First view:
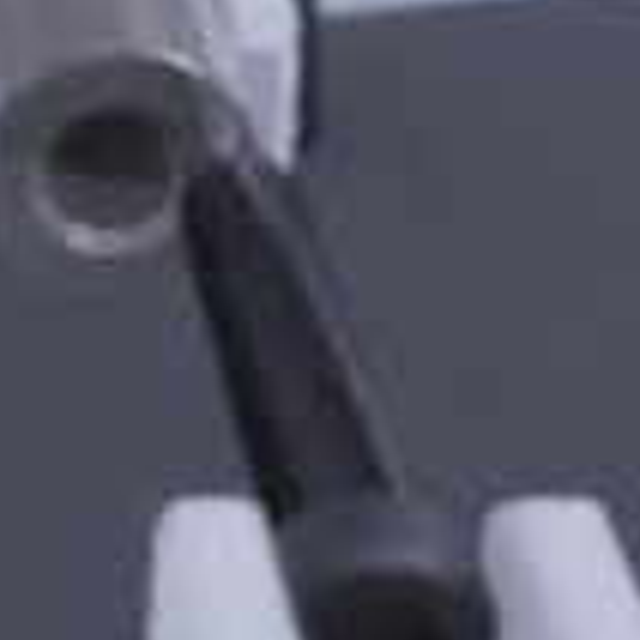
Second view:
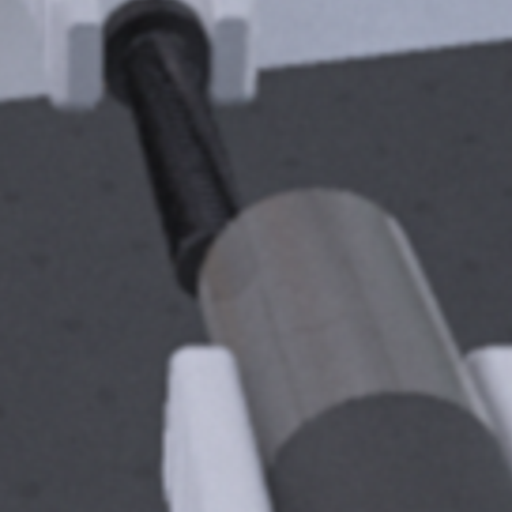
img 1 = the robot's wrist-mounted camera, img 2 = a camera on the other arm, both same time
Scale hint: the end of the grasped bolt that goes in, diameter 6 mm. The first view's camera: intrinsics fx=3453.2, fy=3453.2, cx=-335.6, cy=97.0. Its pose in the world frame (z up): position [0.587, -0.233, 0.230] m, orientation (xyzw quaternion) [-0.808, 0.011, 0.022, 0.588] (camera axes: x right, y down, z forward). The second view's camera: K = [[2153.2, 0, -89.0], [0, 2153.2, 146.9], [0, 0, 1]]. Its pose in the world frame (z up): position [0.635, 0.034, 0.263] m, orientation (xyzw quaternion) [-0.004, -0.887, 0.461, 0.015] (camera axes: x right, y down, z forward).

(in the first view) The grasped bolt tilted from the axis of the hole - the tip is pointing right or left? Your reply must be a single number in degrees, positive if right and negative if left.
0

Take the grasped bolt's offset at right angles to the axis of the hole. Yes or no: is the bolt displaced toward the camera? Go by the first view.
No

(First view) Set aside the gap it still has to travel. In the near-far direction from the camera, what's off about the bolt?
It's too far from the camera.
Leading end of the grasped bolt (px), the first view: [237, 204]
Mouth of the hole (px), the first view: [114, 180]
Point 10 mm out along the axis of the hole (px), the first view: [140, 282]
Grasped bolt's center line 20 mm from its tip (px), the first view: [308, 424]
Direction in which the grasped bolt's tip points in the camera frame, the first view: [0.00, -0.44, 0.90]
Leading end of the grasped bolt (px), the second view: [217, 267]
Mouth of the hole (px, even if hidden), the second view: [305, 279]
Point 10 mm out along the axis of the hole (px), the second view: [279, 207]
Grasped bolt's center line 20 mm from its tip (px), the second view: [177, 133]
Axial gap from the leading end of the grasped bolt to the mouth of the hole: 2 mm
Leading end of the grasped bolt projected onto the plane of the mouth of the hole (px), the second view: [222, 284]
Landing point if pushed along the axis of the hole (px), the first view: [230, 182]

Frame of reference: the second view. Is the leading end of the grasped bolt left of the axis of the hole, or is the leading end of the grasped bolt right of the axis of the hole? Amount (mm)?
5 mm left

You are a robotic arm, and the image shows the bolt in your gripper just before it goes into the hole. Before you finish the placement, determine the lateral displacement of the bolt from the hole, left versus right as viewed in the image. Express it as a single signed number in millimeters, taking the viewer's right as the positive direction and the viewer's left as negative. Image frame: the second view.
-5 mm
